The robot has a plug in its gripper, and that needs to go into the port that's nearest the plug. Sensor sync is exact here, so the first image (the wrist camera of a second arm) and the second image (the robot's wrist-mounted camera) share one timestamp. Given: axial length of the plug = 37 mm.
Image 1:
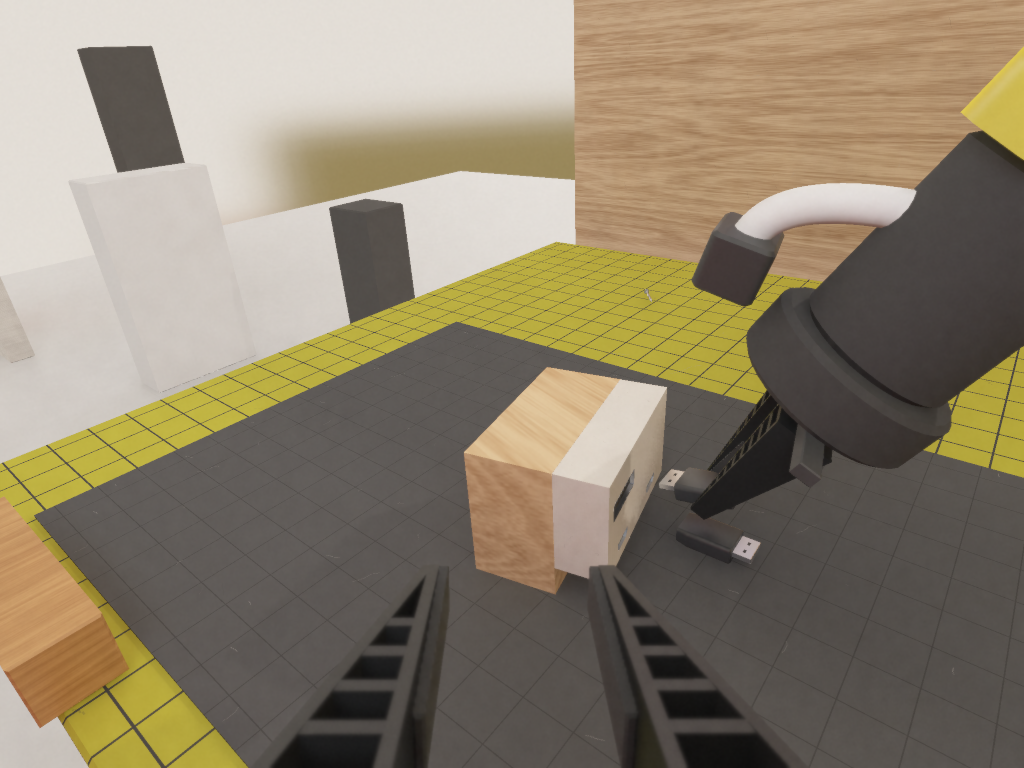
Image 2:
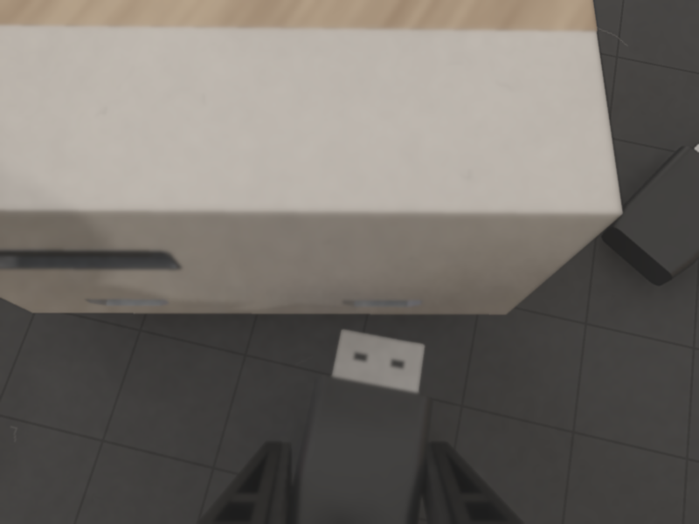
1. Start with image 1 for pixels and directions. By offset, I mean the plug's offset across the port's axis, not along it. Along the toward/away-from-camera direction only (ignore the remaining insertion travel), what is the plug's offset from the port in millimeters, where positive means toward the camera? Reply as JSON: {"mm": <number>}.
{"mm": 3.1}
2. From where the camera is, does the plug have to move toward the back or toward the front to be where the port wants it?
back
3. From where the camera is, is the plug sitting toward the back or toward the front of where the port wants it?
front
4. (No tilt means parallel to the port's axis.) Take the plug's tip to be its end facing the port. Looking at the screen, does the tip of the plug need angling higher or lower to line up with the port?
Higher
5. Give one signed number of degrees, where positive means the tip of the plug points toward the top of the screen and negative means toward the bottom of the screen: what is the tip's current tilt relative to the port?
-2
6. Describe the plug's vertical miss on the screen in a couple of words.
Too far up
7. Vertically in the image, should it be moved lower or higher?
Lower
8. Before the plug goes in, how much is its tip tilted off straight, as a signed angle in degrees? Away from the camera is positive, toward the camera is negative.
+15°
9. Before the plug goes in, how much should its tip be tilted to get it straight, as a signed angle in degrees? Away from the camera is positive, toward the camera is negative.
-15°
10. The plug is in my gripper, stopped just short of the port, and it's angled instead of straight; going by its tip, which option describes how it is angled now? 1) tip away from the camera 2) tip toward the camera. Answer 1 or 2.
1
